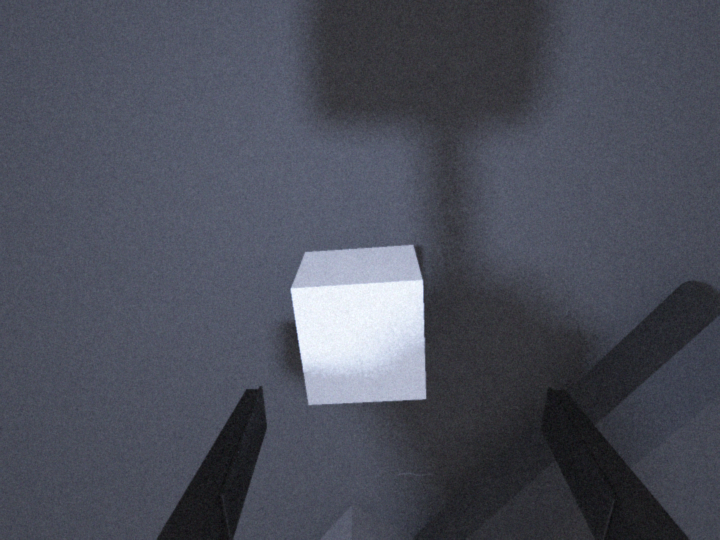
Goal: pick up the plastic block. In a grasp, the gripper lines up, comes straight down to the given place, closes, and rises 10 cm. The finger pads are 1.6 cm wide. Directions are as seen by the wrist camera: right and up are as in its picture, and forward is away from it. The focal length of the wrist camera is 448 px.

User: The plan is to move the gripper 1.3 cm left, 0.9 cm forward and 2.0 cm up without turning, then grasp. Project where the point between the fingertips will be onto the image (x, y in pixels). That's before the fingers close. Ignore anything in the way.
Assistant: (361, 339)

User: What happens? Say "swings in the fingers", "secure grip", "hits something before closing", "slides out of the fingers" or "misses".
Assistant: secure grip
